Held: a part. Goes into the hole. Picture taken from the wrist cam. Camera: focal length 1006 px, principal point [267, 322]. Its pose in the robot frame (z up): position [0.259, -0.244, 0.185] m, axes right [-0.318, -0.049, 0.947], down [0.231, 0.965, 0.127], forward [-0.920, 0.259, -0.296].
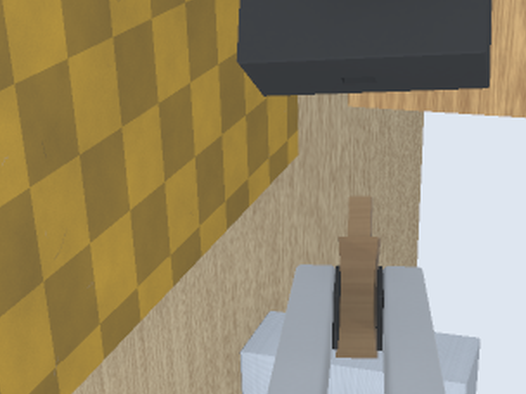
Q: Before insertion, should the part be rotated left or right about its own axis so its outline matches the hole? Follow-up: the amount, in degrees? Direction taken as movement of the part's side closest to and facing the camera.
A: Unclear from this view: somewhere between 5 degrees left and 32 degrees right. I'd look again from closer, or from another side.
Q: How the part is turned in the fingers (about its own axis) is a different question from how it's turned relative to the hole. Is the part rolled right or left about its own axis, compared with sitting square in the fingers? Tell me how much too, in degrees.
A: Hard to tell from this view: probably between 30 degrees left and 6 degrees right. A closer look or another angle would help.
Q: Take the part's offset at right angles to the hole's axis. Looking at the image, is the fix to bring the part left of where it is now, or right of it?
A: The fix is to bring it left.
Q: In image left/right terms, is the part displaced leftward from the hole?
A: No
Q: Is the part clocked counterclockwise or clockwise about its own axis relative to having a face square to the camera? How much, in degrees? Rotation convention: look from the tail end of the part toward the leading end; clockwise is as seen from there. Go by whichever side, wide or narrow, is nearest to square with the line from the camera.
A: Hard to tell from this view: somewhere between 9 degrees clockwise and 27 degrees counterclockwise. A closer look or another angle would help.
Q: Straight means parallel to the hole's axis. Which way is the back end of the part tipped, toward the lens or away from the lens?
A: Away from the lens
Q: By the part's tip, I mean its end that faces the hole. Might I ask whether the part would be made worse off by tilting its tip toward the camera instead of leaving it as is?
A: Yes
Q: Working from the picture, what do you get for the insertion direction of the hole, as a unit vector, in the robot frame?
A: [-0.33, -0.94, -0.11]
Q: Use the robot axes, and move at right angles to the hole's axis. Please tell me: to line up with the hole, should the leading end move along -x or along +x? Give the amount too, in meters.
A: 0.042 m +x
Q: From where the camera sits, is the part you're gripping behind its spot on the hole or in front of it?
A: Behind
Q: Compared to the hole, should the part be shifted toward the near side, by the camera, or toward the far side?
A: Toward the near side, 45 mm.
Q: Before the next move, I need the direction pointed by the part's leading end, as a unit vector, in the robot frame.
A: [-0.26, -0.96, -0.11]
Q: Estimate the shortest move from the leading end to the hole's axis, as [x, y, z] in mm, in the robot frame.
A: [41.6, -15.7, 8.3]
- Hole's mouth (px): [359, 80]
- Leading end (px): [360, 196]
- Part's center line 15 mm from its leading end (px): [358, 278]
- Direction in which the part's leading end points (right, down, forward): [0.03, -1.00, 0.03]
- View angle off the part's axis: 81 degrees
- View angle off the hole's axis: 71 degrees
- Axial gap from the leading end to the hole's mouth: 0.006 m
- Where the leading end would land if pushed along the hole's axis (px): [362, 163]
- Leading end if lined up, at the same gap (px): [357, 123]
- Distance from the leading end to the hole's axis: 0.045 m
